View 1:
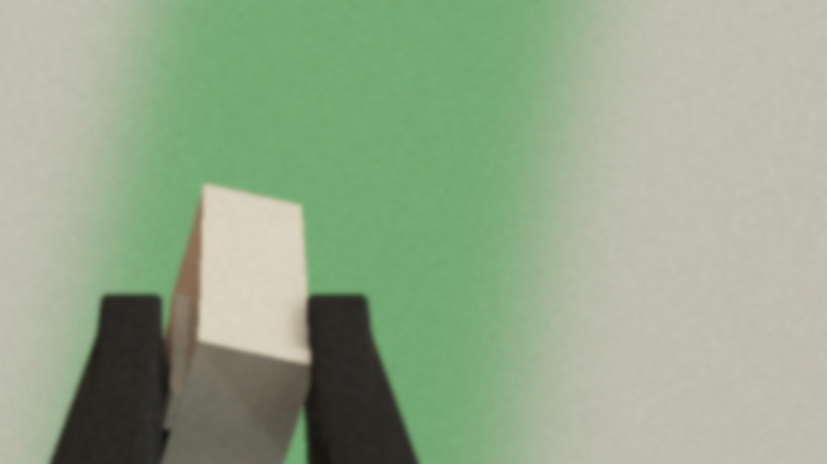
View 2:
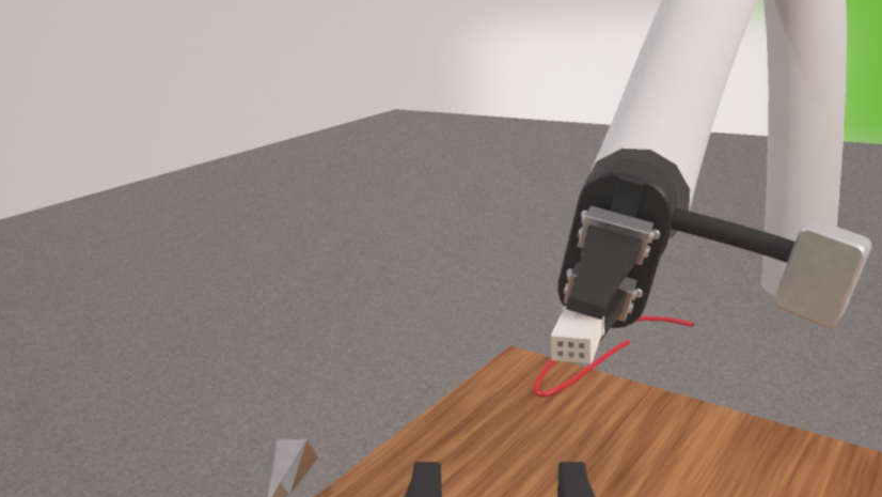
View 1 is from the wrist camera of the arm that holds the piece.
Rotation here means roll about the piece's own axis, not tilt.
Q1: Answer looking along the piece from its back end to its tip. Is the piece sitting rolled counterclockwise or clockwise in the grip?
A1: Clockwise
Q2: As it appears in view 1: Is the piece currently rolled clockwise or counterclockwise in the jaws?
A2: Clockwise
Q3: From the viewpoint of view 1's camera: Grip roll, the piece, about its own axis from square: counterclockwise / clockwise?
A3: Clockwise
